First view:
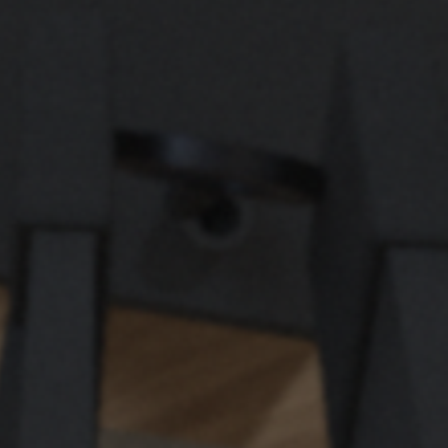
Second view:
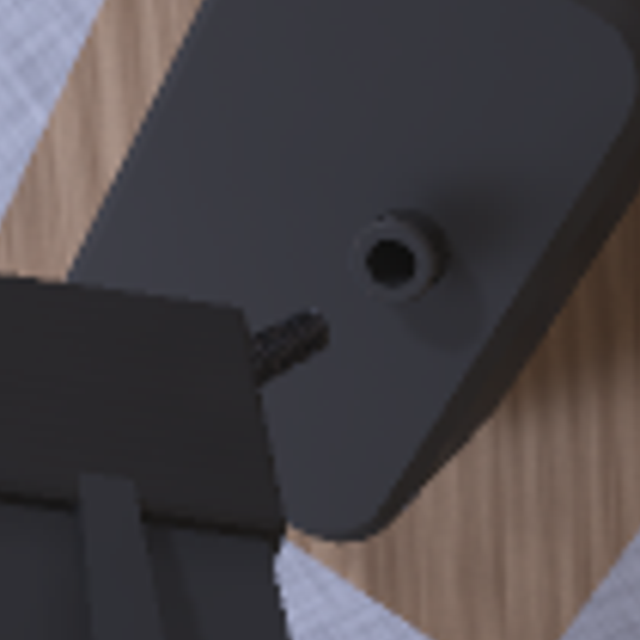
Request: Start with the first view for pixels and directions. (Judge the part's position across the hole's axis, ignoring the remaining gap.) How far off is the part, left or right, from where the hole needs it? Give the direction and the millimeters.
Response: 5.0 mm left
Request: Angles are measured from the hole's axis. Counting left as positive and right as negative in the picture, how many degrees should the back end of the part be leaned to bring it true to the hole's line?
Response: -7°
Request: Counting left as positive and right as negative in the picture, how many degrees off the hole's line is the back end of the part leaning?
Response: 7°
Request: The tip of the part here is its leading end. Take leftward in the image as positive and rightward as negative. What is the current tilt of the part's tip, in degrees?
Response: -7°
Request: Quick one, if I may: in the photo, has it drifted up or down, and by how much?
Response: Up, 2.7 mm
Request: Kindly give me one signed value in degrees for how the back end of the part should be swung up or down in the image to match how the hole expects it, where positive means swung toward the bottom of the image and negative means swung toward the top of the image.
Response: +12°
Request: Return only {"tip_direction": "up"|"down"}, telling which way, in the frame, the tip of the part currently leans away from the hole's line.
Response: {"tip_direction": "down"}
